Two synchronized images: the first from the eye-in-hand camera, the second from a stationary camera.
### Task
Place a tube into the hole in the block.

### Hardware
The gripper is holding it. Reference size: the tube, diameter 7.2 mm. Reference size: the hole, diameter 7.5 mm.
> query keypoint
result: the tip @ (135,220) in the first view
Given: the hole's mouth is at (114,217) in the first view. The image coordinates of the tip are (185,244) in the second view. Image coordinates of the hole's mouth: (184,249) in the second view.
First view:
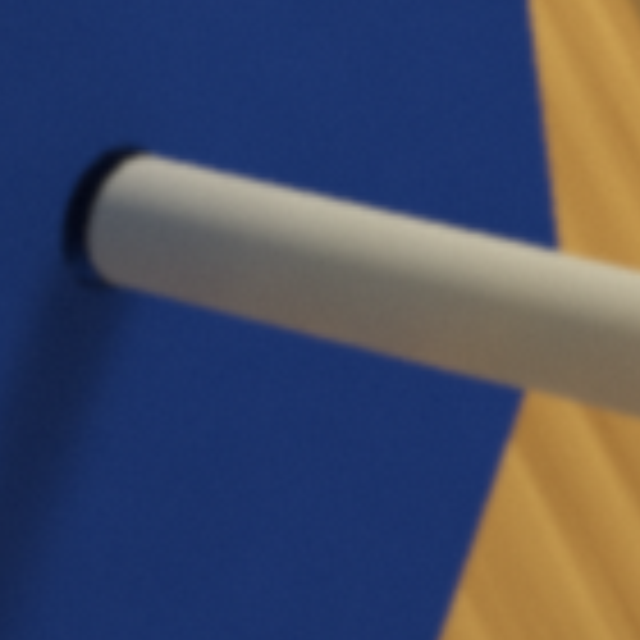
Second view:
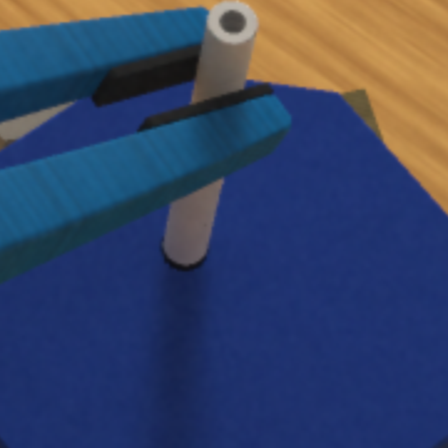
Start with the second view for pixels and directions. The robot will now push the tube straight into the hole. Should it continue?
Yes. It's lined up and straight, so push it straight in.
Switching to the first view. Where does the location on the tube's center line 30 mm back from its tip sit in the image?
(577,329)
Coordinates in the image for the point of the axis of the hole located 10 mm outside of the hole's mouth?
(254,251)
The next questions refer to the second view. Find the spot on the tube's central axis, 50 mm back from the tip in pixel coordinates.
(216,101)
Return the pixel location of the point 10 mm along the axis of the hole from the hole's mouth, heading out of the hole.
(190,222)
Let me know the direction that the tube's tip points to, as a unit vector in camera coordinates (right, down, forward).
[-0.17, 0.45, 0.88]
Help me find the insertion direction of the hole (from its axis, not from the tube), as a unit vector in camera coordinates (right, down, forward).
[-0.17, 0.45, 0.88]
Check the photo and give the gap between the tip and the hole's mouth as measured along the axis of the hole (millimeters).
1.5 mm
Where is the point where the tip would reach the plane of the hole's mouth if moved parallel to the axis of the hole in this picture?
(184,248)
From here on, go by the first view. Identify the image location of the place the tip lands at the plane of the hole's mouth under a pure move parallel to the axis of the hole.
(114,215)
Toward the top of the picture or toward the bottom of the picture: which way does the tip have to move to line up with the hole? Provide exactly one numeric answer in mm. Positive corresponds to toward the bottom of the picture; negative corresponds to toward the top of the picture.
0.1
